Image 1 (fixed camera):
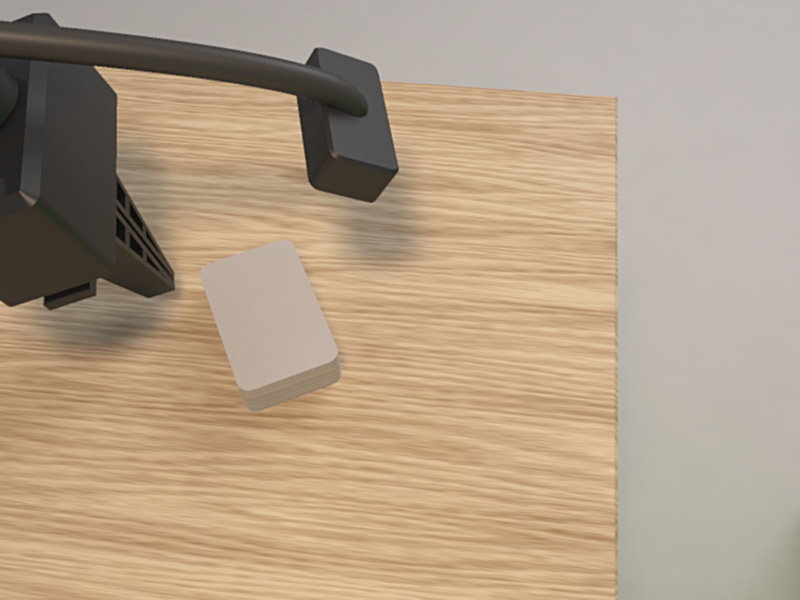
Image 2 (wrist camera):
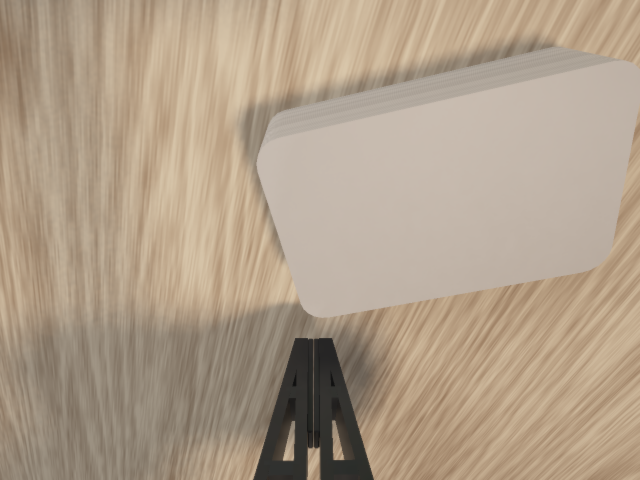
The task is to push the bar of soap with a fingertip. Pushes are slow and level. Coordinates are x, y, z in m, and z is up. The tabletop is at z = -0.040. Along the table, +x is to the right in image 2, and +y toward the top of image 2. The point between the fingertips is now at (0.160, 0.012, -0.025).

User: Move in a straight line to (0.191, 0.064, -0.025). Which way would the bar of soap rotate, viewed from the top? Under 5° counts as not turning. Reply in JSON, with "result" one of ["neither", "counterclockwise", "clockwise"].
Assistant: {"result": "clockwise"}

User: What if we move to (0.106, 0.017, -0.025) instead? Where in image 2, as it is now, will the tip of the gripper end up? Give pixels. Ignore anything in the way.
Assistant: (143, 340)

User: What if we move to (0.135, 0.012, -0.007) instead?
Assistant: (225, 399)
